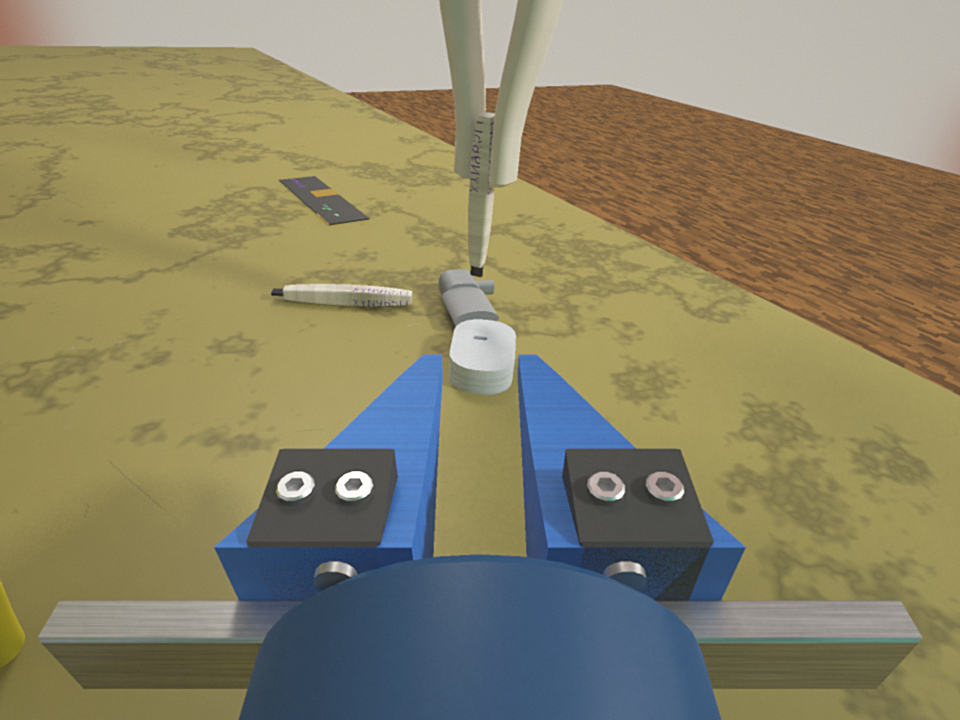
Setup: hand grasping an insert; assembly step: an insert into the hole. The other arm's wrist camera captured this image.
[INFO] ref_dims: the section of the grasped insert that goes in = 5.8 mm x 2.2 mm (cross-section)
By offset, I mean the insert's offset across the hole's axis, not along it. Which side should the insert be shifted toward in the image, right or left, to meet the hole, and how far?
Right, 4 mm
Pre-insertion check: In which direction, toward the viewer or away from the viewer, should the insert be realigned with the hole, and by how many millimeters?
Toward the viewer, 20 mm
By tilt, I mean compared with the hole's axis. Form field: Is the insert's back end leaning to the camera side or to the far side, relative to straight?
The back end leans 5.3° to the camera side.
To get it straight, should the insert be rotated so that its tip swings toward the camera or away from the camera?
Toward the camera
